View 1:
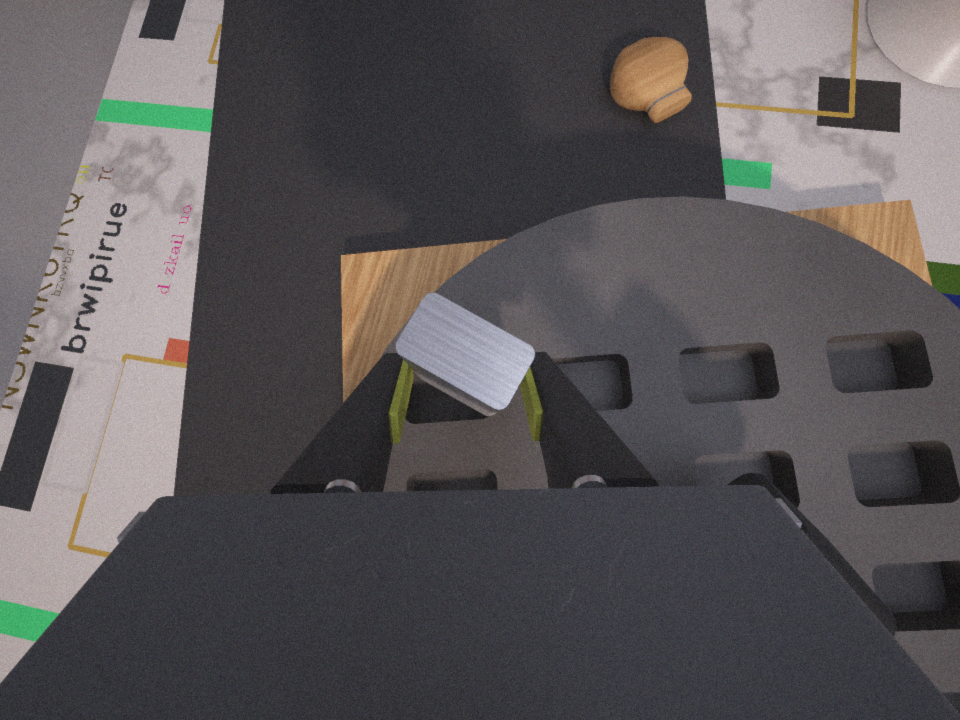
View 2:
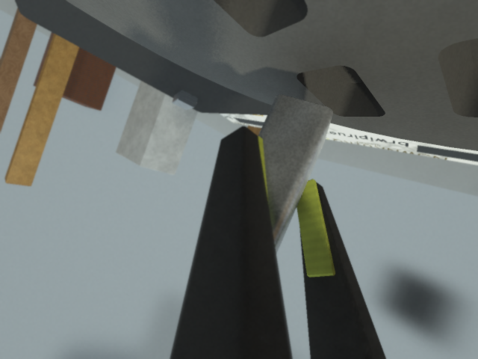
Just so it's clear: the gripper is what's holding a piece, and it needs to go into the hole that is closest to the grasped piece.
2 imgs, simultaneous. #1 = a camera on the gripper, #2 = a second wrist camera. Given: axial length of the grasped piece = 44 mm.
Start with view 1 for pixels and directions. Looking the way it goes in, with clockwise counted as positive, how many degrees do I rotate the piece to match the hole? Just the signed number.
-33
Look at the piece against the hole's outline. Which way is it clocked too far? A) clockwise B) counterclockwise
A
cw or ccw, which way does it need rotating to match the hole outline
ccw
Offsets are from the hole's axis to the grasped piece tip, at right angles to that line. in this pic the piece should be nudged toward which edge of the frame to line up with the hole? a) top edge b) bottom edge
b
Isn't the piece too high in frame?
Yes
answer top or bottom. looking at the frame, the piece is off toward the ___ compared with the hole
top
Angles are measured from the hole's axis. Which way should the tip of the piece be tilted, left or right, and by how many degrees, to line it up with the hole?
Right, 6 degrees
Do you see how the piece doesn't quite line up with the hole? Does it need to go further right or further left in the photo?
It needs to go further left.
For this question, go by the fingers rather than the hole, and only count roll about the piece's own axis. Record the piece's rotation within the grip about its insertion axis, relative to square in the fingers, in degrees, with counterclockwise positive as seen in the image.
-30°
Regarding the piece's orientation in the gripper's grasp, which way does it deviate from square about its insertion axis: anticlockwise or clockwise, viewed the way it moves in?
Clockwise
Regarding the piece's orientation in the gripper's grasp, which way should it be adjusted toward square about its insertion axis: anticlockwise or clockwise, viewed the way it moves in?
Anticlockwise
